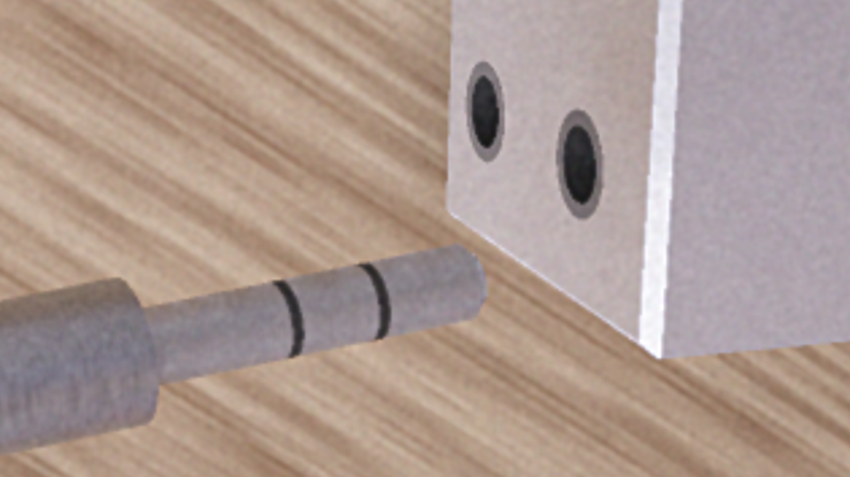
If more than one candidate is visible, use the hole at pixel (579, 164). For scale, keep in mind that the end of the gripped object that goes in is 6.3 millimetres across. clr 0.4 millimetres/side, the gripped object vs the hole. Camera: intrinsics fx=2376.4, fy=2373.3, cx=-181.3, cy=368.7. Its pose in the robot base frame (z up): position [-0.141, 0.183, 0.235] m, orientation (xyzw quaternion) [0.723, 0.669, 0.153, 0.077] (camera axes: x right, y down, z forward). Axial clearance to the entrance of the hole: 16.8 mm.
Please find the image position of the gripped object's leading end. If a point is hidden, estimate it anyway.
[473, 280]
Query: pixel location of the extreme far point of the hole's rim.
[563, 167]
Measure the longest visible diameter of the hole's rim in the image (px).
79 px
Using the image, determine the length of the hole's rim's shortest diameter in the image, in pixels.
33 px
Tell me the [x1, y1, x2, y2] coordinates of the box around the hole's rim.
[563, 125, 596, 204]
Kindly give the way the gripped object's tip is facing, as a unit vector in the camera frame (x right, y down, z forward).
[0.96, -0.20, 0.20]
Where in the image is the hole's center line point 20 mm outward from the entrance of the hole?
[361, 183]
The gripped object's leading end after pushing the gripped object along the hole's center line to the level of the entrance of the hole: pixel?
[670, 262]
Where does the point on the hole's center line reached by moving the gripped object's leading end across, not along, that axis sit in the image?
[396, 180]
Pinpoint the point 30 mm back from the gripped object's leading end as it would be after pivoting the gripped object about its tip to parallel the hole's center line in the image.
[112, 312]
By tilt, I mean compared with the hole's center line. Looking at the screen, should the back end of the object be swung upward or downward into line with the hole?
upward
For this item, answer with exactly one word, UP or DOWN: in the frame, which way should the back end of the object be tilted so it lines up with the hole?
UP
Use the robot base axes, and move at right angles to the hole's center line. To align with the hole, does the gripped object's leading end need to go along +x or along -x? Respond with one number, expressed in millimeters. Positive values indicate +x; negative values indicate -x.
-3.8
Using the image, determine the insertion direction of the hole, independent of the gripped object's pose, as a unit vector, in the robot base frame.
[0.00, 1.00, 0.00]
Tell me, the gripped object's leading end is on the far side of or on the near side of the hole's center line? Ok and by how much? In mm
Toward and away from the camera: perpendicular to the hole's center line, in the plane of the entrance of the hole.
Near side, 16.4 mm
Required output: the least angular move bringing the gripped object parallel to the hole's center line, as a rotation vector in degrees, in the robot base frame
[8, 0, -4]
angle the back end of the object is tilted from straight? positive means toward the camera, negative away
+6°
